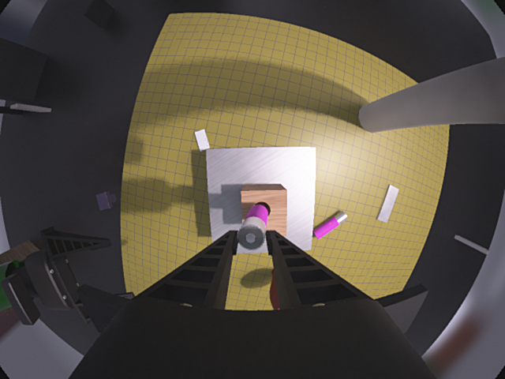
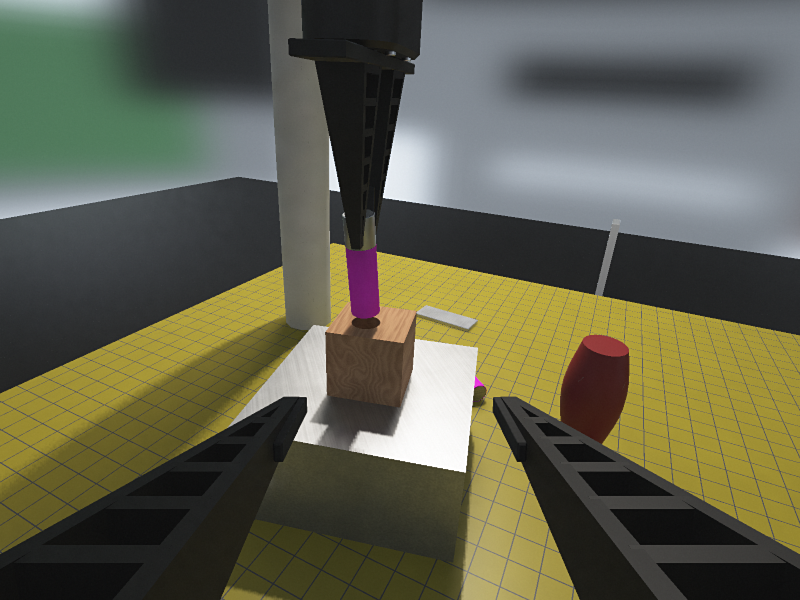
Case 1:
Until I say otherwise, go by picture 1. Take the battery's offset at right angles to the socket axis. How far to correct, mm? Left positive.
-3.2 mm
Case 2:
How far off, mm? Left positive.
3.2 mm
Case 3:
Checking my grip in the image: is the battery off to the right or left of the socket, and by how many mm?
Left, 3.2 mm
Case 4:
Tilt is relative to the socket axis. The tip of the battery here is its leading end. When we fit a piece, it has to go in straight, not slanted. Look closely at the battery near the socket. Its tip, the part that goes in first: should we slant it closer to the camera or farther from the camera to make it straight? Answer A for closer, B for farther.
A
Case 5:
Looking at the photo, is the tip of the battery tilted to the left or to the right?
To the right.
